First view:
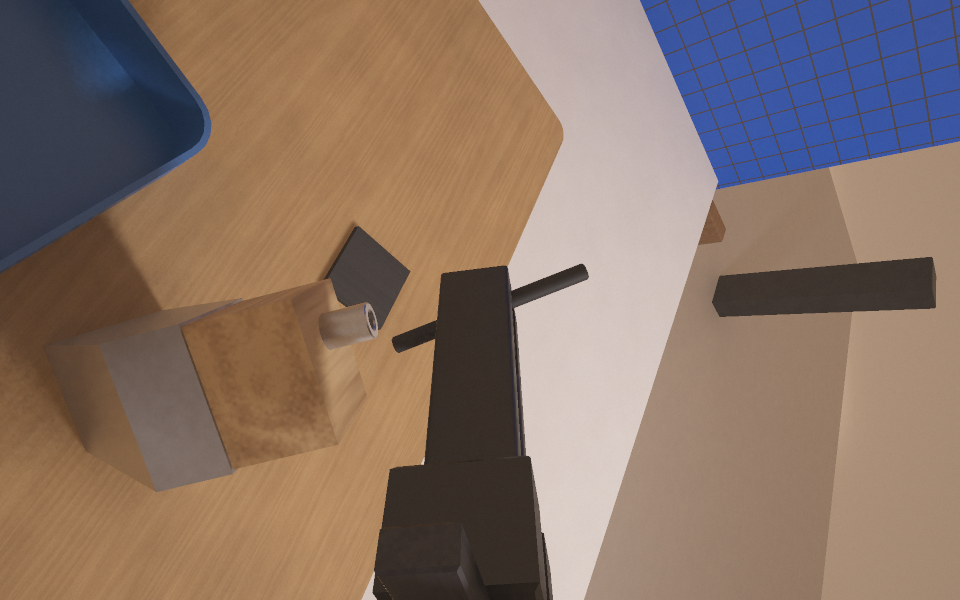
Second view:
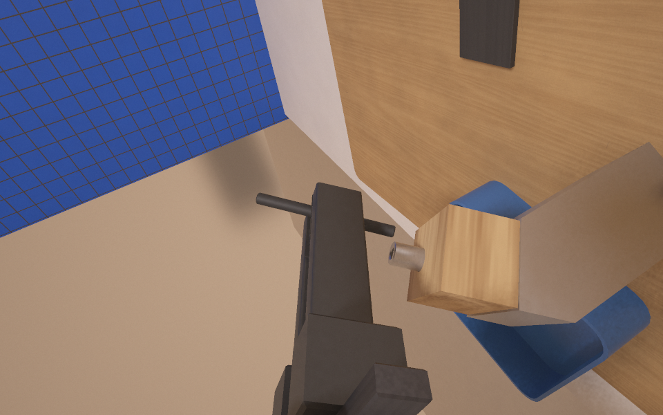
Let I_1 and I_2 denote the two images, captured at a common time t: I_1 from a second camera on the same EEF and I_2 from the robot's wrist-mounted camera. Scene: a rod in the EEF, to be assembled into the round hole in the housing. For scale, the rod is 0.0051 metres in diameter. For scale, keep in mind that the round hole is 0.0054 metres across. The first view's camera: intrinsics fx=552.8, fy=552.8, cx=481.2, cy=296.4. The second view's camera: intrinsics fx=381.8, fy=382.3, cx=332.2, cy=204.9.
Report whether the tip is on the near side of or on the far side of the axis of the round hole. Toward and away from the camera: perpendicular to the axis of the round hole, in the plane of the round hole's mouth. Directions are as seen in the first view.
Far side
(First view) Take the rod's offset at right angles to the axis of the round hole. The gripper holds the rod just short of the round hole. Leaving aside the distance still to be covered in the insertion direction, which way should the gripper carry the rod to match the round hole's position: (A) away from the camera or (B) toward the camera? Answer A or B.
B
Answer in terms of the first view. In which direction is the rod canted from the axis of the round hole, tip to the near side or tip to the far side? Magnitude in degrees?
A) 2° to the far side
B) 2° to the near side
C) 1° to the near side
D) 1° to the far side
B
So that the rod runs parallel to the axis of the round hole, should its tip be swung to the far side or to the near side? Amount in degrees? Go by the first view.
2° to the far side
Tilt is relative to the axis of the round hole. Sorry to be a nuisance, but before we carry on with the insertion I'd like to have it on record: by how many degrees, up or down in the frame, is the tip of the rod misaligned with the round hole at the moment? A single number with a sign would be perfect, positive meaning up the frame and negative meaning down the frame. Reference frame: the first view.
-7°
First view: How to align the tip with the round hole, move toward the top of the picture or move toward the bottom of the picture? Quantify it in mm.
8.8 mm up
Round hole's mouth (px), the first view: [372, 320]
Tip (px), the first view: [394, 345]
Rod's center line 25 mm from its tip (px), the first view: [472, 315]
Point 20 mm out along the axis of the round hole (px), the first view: [439, 303]
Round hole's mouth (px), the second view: [391, 253]
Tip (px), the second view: [394, 231]
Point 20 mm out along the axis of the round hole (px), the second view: [347, 243]
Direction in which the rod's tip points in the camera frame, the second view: [0.97, 0.24, -0.08]
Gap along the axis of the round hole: 2.5 mm
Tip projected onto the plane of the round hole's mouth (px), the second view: [400, 233]
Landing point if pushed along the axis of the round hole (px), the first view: [386, 347]
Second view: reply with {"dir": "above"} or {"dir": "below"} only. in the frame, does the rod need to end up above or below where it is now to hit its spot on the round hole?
{"dir": "below"}
